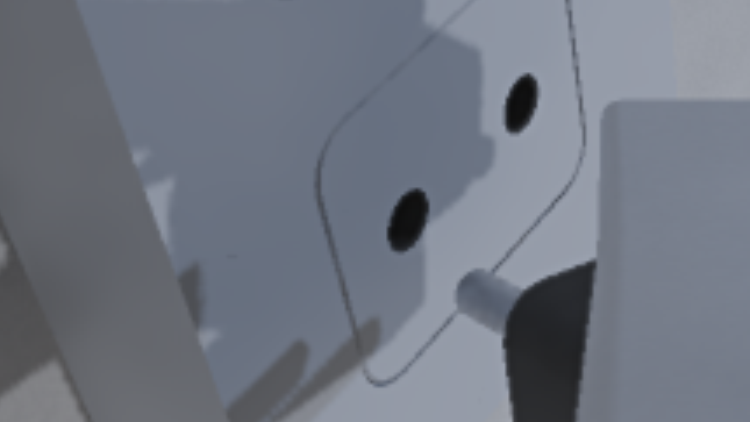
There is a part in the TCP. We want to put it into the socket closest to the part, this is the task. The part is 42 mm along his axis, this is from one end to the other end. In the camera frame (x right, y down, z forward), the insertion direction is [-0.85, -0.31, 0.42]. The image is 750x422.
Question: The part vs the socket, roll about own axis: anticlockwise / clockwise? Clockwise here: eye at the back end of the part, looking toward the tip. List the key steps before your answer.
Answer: Across its tip, its midline runs from [559, 236] to [564, 278]
Matched to the socket, that would run from [554, 238] to [568, 275]
So it's rolled about 14° clockwise
Final answer: Clockwise

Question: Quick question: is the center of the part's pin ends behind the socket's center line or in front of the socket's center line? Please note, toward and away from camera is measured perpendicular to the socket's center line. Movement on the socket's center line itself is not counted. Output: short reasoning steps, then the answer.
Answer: Tip at [561, 257], socket at [466, 160]
Gap along the axis ≈ 14.1 mm
Pushed straight in, it lands at [436, 212]
Its miss has a component of 11.2 px toward the viewer
Scale that way ≈ 5.47 px/mm
Offset = 11.2 / 5.47 = 2.0 mm
Final answer: In front

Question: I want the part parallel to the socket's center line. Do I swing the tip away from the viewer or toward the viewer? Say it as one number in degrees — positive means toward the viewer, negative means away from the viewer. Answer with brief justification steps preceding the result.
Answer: If it were straight, the part would be seen about 63° from end-on
It's seen about 39° from end-on
Its back end leans 63 - 39 = 24° toward the viewer, so its tip points away from the viewer
Final answer: 24

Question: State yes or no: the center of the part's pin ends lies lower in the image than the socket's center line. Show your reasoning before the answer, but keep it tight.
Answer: Tip at [561, 257], socket at [466, 160]
Gap along the axis ≈ 14.1 mm
Pushed straight in, it lands at [436, 212]
Its miss has a component of 58.9 px toward the bottom of the picture
Scale that way ≈ 10.52 px/mm
Offset = 58.9 / 10.52 = 5.6 mm
Final answer: Yes

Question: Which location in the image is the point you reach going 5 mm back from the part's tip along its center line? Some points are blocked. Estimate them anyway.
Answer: [593, 273]

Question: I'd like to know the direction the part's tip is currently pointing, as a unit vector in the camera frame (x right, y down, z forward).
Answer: [-0.59, -0.29, 0.75]
